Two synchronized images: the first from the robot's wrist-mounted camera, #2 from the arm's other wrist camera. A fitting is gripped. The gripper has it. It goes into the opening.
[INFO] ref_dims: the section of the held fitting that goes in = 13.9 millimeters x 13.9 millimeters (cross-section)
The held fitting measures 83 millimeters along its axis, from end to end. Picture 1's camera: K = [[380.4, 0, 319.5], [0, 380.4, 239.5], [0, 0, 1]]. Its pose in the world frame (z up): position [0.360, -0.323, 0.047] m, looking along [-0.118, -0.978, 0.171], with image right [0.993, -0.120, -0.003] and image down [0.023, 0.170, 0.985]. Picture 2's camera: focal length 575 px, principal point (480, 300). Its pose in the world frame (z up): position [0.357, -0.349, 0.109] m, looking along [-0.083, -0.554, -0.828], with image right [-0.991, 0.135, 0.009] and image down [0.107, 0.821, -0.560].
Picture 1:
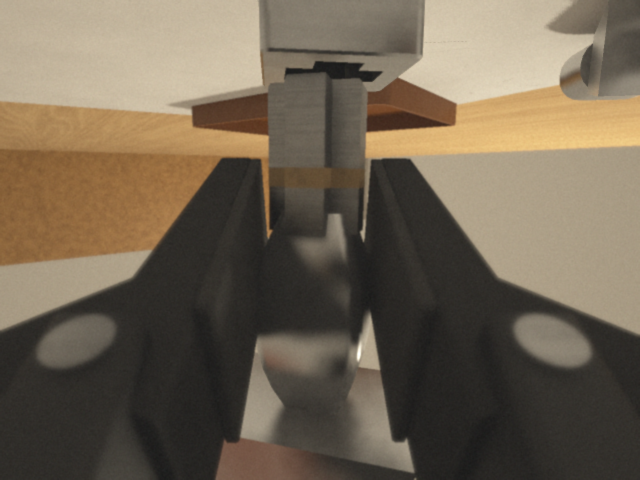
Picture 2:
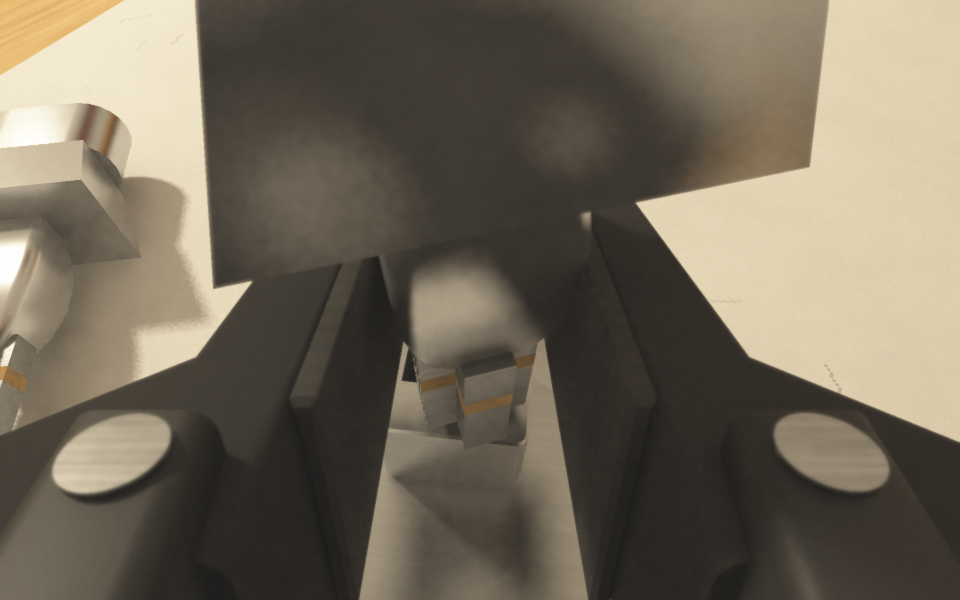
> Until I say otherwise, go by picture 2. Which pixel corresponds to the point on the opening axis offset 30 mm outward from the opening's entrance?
(450, 235)

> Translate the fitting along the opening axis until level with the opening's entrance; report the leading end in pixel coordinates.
(471, 408)

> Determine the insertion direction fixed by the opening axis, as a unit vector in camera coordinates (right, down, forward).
[-0.01, 0.56, 0.83]

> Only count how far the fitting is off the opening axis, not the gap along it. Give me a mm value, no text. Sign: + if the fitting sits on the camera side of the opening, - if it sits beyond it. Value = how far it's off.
7.2

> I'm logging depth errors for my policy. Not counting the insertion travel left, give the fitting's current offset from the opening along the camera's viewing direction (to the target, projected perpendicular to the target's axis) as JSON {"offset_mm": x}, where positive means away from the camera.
{"offset_mm": -7.2}

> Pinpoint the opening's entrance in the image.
(456, 364)

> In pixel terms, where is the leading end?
(471, 399)

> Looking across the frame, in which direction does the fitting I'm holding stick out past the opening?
To the right.

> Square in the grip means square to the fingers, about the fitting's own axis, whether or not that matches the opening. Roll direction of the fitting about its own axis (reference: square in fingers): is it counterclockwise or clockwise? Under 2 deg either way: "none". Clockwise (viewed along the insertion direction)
counterclockwise

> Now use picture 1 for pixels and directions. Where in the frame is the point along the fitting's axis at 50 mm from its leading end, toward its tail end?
(315, 392)

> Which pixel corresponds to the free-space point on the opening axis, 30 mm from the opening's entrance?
(330, 252)

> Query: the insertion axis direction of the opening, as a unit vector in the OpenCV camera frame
[0.00, -0.99, -0.17]

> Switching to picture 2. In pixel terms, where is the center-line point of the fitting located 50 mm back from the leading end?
(476, 95)

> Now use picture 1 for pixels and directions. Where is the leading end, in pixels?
(318, 85)

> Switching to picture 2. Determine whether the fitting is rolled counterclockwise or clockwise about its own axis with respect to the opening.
counterclockwise

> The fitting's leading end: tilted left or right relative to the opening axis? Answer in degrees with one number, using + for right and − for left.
-1

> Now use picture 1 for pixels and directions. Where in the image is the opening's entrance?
(332, 75)

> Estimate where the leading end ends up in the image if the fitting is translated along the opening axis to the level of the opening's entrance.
(318, 63)
